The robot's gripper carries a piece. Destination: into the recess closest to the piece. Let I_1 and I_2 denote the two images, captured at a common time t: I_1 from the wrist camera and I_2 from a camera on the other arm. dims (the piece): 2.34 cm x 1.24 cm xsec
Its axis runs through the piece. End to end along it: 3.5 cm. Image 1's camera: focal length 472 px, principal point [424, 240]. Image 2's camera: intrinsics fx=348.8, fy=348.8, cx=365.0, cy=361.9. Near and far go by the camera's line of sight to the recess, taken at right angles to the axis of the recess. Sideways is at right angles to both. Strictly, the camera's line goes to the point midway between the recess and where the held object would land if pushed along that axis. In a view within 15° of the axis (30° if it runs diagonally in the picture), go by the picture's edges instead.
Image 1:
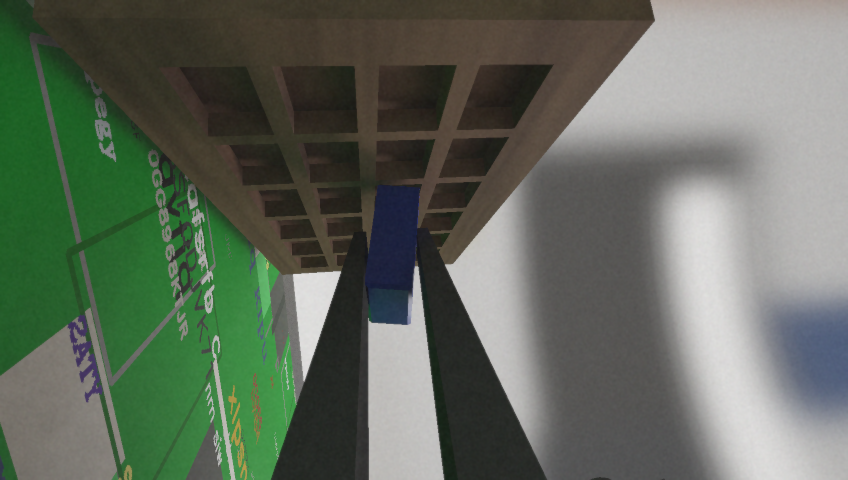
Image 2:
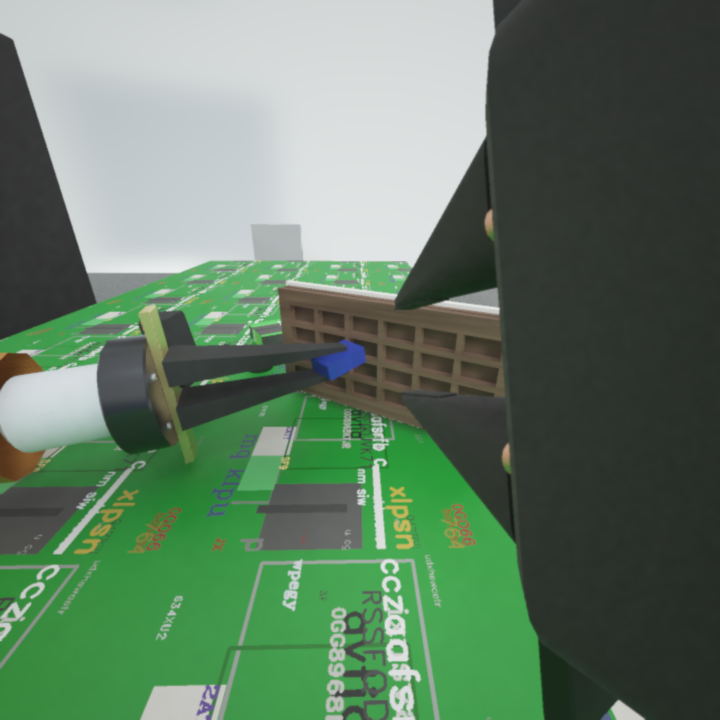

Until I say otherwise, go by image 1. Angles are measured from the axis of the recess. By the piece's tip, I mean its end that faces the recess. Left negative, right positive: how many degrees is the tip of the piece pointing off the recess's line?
8°
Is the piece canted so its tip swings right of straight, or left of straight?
Right
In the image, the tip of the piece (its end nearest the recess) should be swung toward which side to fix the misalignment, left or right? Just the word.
left
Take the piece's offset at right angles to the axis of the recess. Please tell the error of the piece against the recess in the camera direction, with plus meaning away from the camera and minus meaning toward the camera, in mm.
-4 mm
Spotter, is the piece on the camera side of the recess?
Yes
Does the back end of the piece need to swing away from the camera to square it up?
Yes
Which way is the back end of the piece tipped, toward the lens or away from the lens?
Toward the lens
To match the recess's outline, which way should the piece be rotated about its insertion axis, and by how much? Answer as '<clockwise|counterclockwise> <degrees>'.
clockwise 3
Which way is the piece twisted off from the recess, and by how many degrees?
Counterclockwise, 3°
